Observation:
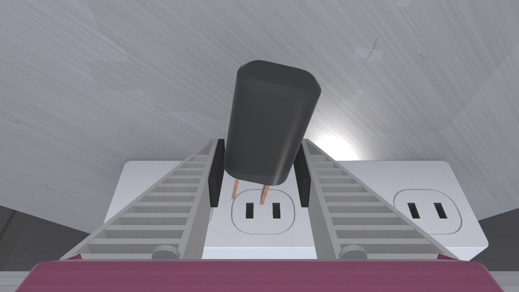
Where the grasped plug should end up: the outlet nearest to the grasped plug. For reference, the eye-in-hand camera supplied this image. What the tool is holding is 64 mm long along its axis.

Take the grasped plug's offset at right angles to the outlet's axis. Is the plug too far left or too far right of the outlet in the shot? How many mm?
Left, 6.8 mm

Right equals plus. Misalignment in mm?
-6.8 mm

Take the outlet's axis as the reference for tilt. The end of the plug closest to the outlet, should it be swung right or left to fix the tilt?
It should be swung right.

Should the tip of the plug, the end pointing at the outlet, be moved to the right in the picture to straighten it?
Yes

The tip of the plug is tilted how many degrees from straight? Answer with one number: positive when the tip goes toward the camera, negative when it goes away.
+3°

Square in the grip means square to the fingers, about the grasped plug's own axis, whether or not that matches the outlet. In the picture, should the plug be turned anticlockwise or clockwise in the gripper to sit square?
anticlockwise

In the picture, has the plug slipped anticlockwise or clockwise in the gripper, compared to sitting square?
clockwise

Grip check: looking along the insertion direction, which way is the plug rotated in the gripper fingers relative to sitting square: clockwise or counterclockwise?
Clockwise

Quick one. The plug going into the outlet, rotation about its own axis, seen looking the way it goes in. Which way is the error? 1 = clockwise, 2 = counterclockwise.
1

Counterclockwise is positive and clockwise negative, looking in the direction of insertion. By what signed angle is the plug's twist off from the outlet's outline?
-7°
